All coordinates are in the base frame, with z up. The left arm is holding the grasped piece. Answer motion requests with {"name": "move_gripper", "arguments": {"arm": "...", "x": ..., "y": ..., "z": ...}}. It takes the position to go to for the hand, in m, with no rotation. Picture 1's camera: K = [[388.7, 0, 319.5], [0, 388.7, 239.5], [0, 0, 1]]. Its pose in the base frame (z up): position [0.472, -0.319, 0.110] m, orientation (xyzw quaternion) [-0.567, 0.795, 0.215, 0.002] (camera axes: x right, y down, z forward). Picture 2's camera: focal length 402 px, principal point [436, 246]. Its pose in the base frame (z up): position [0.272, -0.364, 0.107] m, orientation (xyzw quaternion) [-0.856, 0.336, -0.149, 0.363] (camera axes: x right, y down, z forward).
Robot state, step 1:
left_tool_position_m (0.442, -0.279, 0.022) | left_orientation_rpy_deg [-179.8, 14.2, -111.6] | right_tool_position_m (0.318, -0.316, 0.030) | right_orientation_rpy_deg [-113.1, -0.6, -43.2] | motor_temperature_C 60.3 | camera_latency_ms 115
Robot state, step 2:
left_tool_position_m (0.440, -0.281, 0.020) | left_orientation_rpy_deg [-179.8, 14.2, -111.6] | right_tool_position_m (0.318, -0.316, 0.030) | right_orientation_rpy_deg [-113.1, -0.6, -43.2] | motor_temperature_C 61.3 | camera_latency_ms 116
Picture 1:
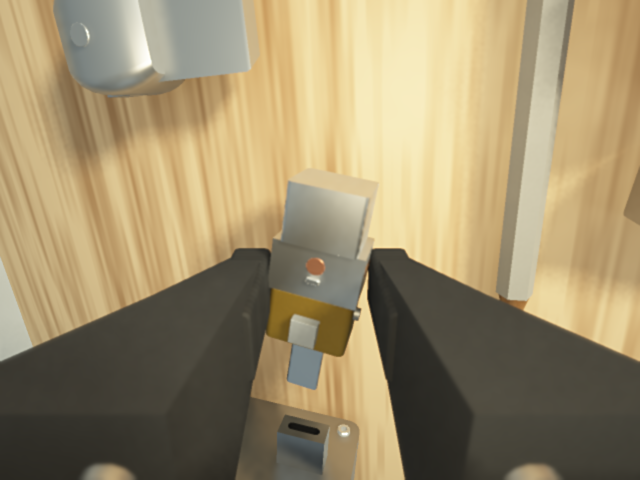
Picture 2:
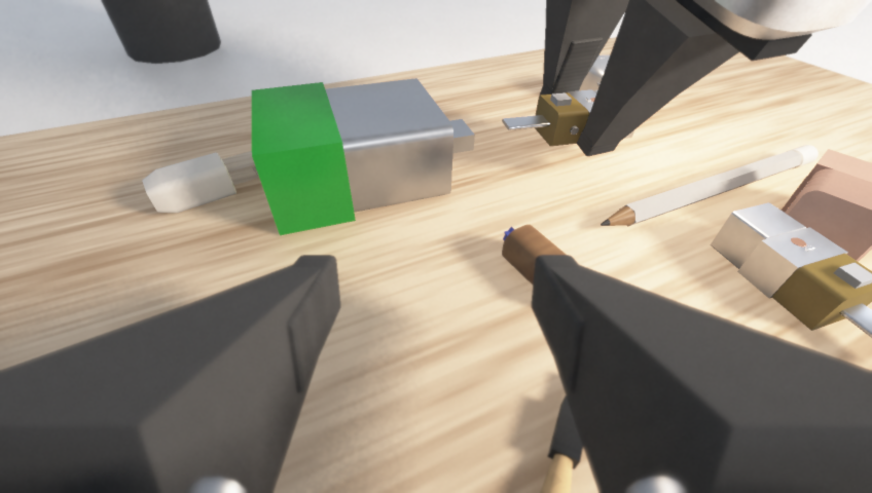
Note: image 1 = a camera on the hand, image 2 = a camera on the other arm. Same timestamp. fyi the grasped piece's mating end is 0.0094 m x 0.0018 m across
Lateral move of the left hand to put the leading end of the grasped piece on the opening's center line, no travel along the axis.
{"name": "move_gripper", "arguments": {"arm": "left", "x": 0.440, "y": -0.282, "z": 0.019}}
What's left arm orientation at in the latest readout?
[-179.8, 14.2, -111.6]
